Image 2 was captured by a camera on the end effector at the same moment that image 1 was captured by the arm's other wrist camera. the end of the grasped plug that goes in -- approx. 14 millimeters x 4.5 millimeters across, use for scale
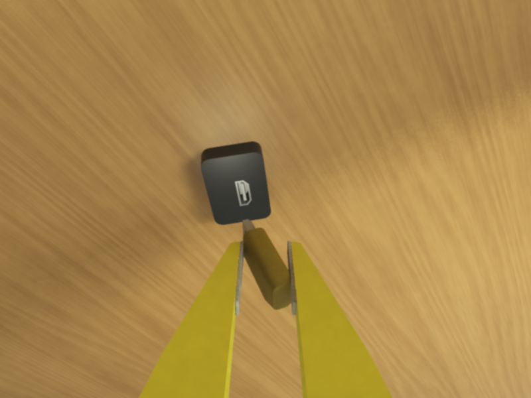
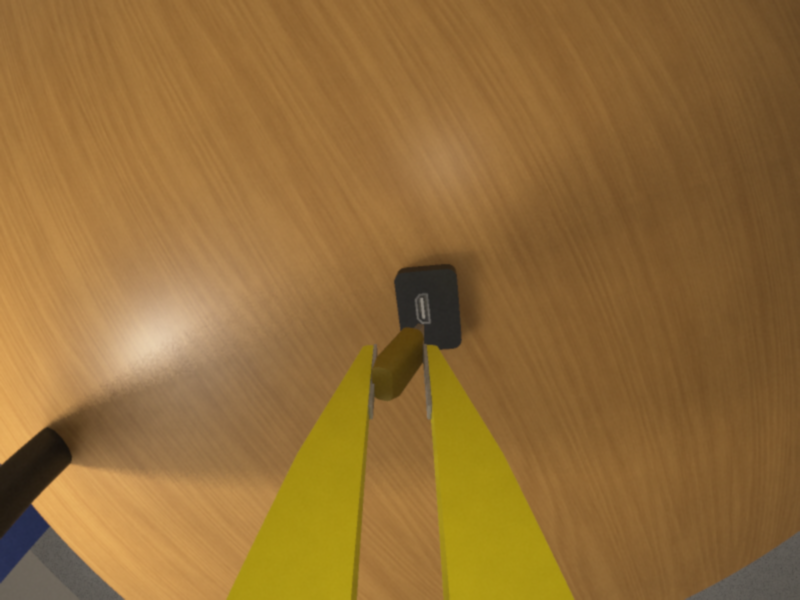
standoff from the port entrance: 0.0318 m
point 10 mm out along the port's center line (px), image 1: (245, 204)
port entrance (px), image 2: (422, 308)
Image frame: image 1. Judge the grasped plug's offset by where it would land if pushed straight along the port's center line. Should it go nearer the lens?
No
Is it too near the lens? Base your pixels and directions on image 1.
Yes
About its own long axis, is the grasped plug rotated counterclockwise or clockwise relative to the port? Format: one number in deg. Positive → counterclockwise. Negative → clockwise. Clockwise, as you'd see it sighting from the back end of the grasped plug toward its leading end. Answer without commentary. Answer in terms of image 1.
-7
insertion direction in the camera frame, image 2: [0.10, -0.32, 0.94]
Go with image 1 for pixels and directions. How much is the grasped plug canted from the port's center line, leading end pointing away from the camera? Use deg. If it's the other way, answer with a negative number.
+1
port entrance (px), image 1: (243, 193)
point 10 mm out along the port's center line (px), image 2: (421, 315)
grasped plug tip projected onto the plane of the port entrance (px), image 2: (422, 312)
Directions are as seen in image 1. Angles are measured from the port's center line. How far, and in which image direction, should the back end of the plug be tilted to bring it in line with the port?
15° to the left
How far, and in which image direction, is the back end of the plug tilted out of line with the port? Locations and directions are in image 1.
15° to the right
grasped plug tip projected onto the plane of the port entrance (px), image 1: (243, 189)
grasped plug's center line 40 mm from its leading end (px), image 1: (281, 294)
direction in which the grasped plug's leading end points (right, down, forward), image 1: [-0.36, -0.55, 0.75]
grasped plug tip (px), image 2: (419, 338)
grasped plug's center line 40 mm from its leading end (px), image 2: (383, 382)
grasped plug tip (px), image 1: (247, 230)
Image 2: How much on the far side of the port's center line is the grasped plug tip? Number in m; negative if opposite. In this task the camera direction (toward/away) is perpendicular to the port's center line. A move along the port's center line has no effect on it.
+0.0020
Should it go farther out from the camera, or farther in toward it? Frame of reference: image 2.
Farther in toward the camera, 2.0 mm.
